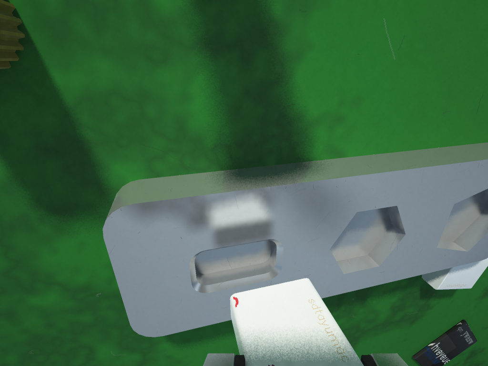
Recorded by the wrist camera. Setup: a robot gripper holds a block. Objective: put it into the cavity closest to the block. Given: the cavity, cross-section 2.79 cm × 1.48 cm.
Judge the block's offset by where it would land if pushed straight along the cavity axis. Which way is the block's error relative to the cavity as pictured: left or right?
Right
